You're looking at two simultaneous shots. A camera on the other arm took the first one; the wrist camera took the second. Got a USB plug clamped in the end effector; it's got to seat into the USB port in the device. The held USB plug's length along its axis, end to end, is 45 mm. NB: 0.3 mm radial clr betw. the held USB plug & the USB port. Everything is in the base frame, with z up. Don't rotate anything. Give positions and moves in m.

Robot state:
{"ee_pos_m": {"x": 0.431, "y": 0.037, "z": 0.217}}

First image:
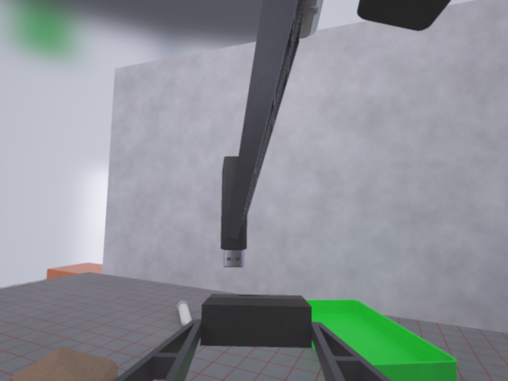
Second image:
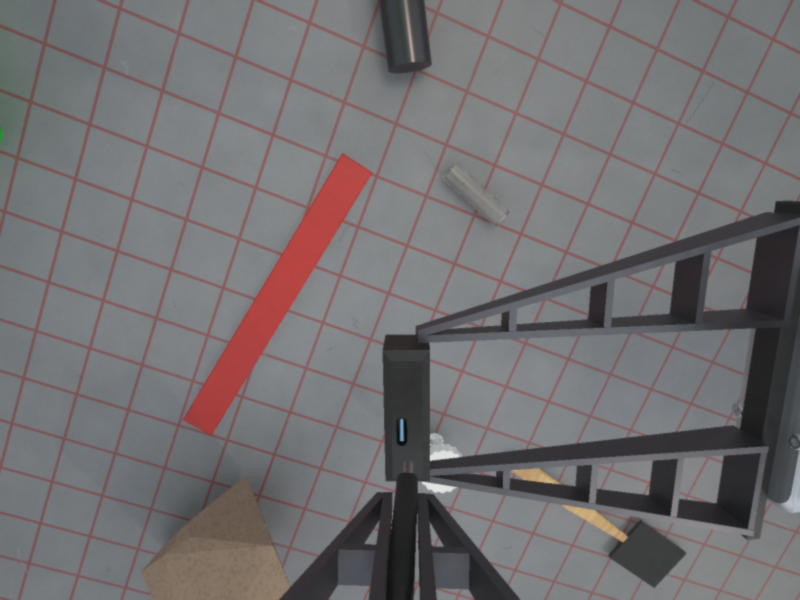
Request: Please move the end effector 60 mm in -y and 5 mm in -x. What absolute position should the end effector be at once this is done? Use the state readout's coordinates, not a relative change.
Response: {"x": 0.426, "y": -0.023, "z": 0.217}
